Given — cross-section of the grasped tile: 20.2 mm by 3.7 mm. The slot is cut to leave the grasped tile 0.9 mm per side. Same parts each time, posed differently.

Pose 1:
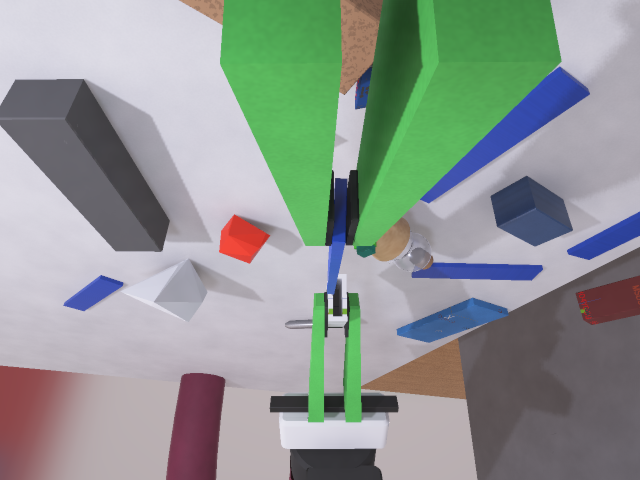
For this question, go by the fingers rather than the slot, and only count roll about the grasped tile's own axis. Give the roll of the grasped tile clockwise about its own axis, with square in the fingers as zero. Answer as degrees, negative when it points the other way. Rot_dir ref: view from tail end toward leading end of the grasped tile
3.0
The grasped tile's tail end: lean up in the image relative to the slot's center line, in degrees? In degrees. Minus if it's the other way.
-0.1
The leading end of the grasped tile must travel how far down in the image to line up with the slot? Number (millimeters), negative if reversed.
7.4
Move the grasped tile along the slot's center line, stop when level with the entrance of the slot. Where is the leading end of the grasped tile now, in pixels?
(329, 284)
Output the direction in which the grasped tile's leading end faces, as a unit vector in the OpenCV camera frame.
[0.01, 0.26, 0.96]

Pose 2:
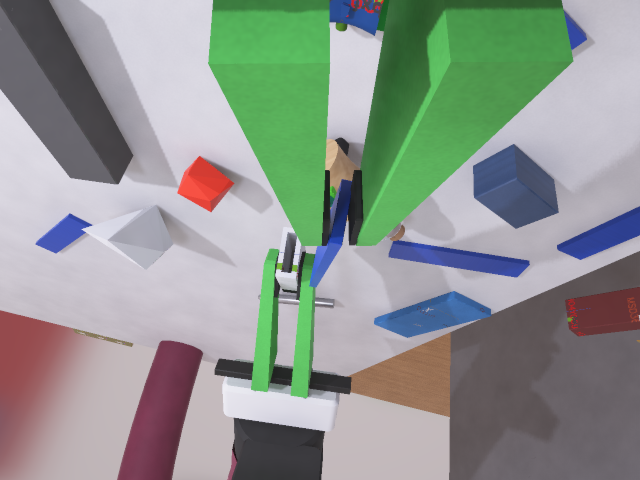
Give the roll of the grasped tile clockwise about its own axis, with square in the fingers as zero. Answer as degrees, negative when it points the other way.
11.1
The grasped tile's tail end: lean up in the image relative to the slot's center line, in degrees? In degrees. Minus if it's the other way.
-2.5
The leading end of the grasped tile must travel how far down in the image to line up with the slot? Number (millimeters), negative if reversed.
-8.9
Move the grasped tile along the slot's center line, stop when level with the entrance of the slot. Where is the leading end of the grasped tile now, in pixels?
(316, 268)
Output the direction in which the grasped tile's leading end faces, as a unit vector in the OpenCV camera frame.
[-0.08, 0.22, 0.97]
